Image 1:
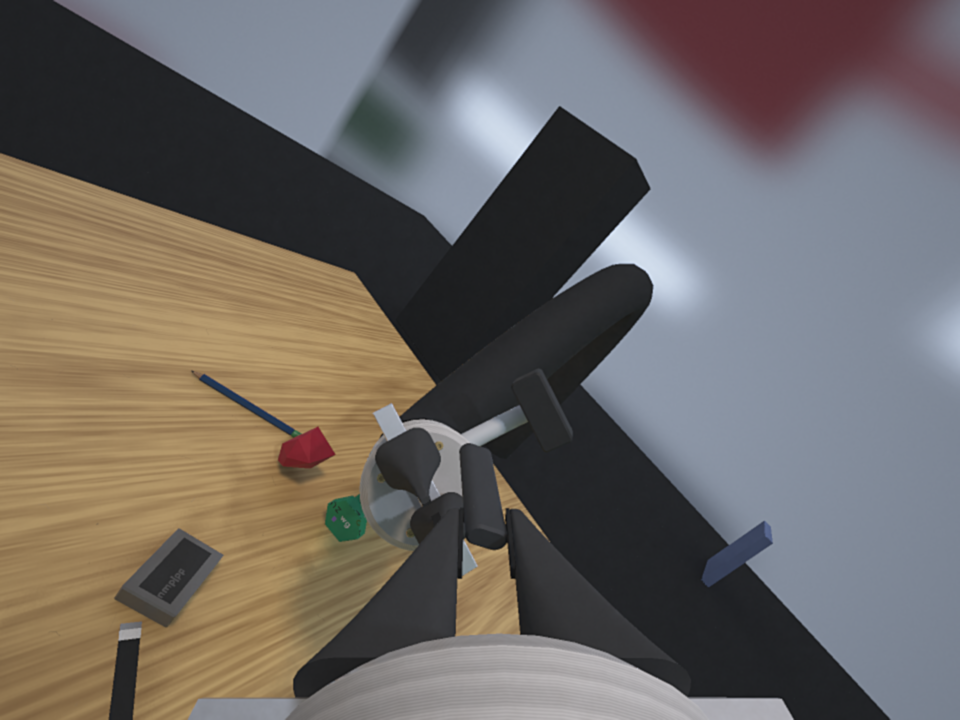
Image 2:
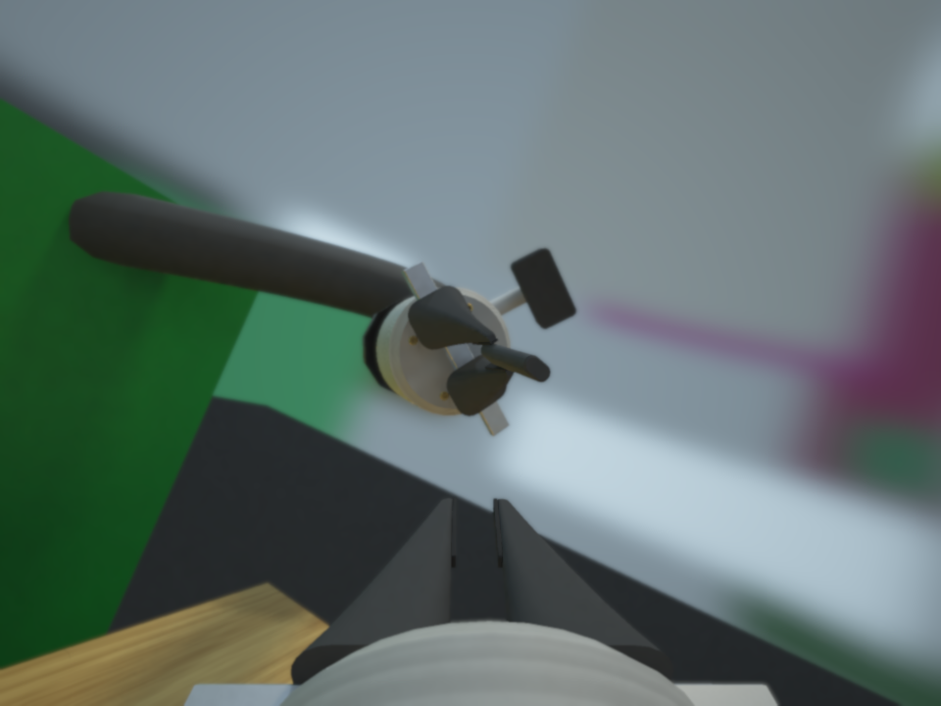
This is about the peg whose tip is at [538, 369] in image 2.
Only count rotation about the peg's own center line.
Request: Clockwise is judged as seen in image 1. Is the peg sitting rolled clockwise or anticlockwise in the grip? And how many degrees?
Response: clockwise, 24°

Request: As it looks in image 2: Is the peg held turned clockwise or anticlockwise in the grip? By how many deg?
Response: anticlockwise, 24°

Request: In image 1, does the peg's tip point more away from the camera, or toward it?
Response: away
